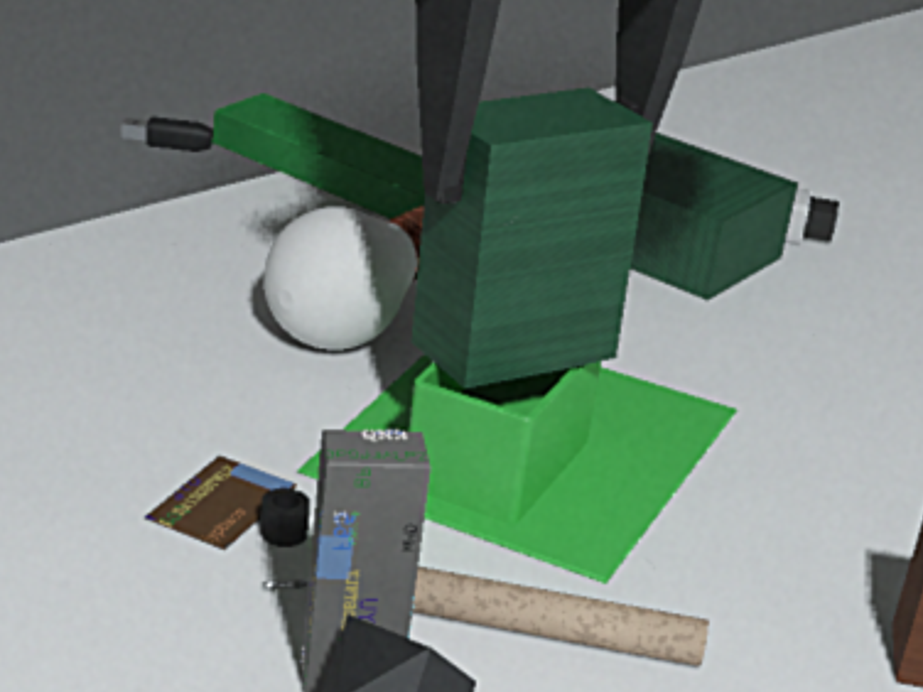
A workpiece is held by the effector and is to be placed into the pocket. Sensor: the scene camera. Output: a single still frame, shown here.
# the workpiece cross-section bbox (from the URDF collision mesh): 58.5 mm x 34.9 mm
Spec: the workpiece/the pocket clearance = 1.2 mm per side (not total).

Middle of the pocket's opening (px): [512, 360]
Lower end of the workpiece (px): [513, 350]
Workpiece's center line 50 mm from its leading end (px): [530, 211]
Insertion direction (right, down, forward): [-0.04, 0.85, 0.53]
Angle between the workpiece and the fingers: 3°
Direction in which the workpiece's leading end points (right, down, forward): [-0.03, 0.87, 0.50]
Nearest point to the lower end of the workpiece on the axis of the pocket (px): [512, 355]
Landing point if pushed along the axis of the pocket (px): [512, 355]

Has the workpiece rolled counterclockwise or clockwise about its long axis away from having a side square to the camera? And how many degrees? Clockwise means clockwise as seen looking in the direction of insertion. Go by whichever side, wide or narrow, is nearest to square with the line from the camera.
Counterclockwise, 35°

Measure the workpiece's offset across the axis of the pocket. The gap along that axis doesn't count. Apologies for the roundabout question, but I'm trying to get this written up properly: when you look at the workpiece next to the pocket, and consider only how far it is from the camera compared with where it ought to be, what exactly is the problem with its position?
It's too far from the camera

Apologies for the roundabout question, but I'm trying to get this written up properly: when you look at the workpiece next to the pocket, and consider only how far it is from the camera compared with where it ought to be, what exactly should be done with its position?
Move it closer to the camera

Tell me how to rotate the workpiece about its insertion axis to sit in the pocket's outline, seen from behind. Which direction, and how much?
Counterclockwise, 35 degrees

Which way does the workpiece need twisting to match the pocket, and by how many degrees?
Counterclockwise, 35°

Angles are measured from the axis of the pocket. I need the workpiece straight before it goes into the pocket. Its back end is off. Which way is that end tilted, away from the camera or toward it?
Away from the camera.

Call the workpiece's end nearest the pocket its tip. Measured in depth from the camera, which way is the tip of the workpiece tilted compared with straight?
Toward the camera

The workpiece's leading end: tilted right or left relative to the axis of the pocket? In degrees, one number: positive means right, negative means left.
1
